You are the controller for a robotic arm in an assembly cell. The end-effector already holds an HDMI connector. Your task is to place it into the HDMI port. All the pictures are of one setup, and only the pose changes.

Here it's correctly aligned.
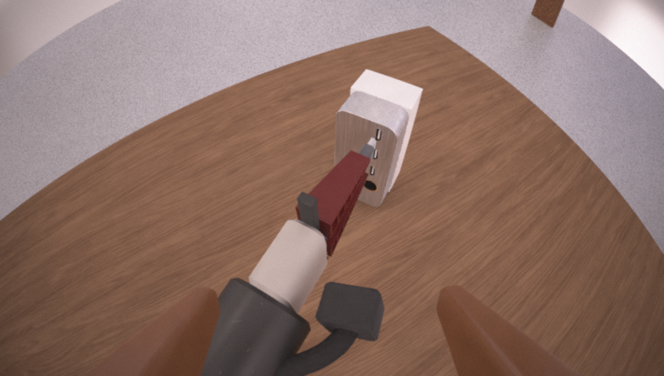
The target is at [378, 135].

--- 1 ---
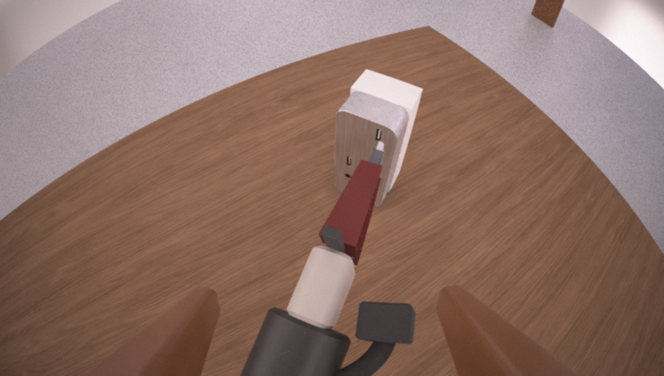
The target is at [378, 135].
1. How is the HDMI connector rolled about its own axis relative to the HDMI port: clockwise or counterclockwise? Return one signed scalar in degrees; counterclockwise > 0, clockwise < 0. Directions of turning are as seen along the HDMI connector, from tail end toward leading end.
2
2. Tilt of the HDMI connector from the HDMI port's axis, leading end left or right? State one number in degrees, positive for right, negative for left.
-9
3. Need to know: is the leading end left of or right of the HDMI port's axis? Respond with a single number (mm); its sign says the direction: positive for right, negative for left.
6.9
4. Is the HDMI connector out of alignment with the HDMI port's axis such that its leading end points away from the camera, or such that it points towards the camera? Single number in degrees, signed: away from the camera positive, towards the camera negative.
-6

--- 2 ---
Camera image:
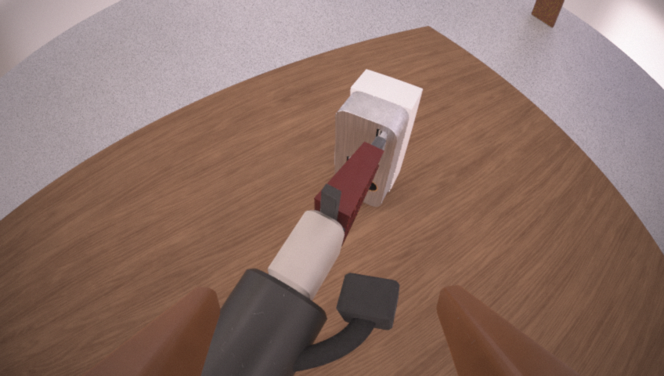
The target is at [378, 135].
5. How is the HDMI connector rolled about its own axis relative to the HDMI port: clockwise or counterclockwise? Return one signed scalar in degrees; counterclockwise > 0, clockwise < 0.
0
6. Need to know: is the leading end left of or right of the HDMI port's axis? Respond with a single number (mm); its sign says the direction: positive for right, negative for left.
5.2
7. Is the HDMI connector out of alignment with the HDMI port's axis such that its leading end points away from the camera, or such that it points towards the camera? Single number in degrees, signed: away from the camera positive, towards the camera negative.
5

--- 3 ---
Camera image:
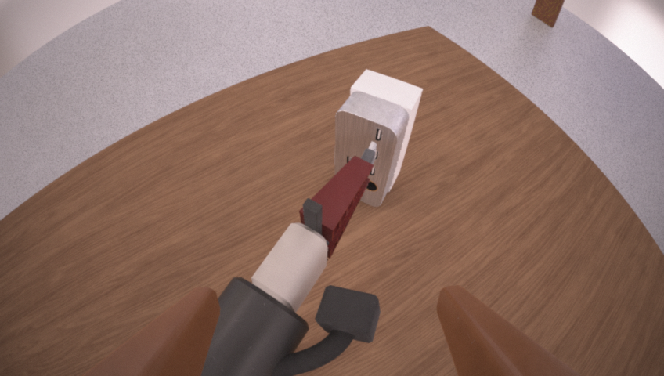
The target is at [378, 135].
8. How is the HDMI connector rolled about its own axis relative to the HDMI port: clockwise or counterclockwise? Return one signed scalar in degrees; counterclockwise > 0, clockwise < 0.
0
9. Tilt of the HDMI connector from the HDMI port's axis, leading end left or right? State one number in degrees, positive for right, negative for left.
-5
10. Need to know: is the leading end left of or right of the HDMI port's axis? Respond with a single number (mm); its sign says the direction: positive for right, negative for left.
1.7
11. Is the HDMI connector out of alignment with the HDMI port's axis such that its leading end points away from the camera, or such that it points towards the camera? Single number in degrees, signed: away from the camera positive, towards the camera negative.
-3

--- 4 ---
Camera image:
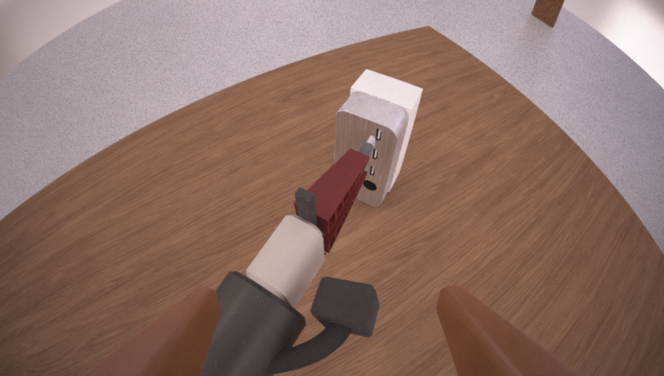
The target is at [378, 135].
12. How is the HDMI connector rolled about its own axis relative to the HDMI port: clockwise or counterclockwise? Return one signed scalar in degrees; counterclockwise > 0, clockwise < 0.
0
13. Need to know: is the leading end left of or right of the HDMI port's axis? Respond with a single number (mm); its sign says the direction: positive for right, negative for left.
-1.5
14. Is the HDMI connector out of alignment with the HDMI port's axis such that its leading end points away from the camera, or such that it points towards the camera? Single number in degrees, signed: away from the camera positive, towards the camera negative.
-3

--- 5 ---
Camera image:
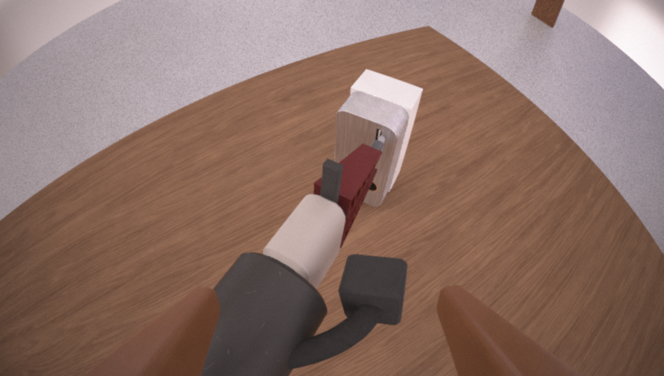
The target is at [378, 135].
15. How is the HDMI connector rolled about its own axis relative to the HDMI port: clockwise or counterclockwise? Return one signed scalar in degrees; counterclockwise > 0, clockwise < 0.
0
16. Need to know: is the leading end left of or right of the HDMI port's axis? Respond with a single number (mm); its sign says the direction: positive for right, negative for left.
5.5
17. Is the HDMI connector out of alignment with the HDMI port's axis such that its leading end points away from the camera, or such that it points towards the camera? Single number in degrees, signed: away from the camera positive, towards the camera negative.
9

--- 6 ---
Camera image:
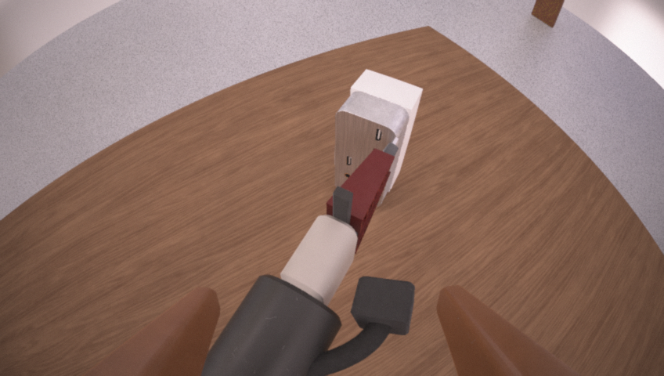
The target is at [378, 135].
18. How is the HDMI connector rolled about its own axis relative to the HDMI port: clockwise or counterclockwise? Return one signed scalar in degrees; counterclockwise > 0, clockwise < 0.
-18
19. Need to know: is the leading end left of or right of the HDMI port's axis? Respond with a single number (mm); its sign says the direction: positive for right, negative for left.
15.1
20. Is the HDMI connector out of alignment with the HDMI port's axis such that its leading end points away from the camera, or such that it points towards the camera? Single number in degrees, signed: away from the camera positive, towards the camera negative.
1

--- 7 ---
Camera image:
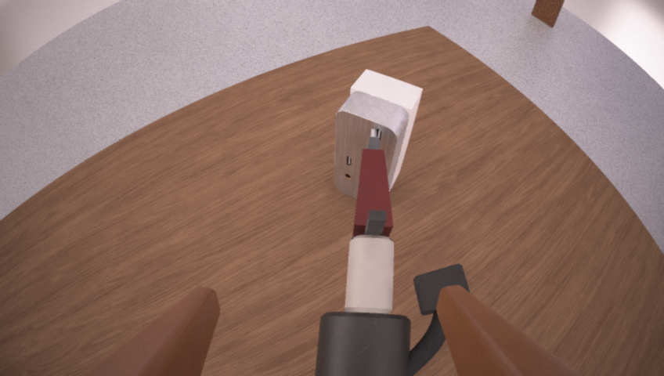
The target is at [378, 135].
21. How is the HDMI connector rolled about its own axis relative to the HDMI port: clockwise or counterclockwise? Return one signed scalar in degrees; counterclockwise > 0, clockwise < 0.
0
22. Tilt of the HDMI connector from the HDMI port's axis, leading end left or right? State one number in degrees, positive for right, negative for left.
-24
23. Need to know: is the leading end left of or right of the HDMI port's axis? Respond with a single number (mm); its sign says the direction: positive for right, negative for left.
-4.2
